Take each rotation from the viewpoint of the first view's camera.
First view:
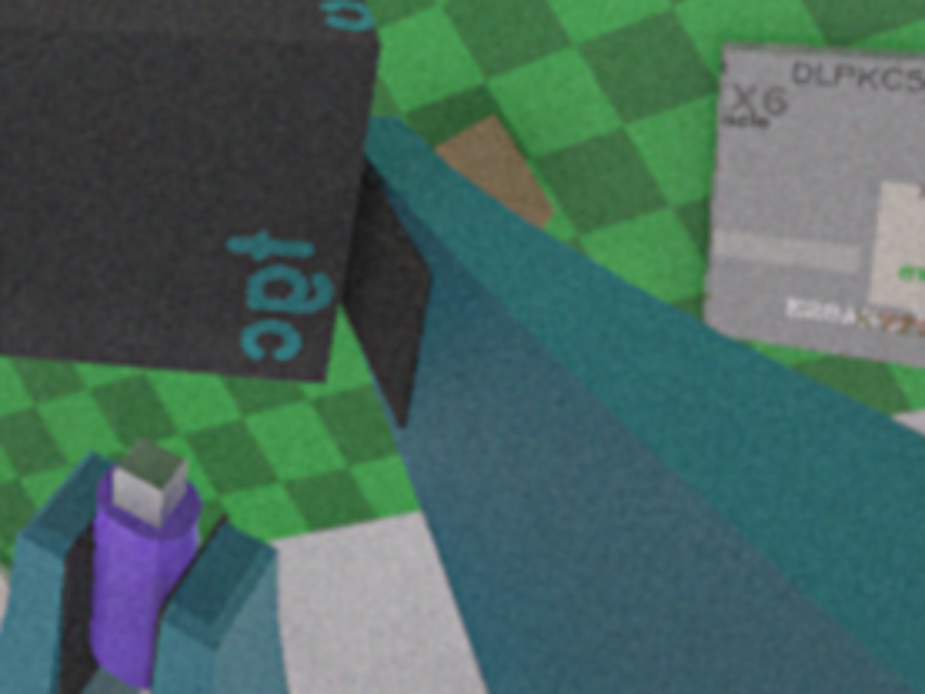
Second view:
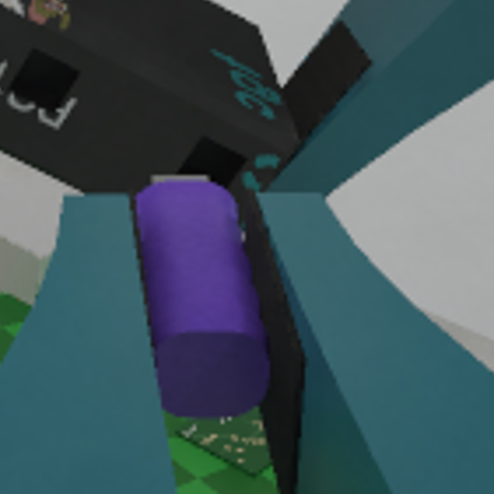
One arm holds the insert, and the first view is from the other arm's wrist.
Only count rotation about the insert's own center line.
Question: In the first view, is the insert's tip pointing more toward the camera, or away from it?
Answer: Toward
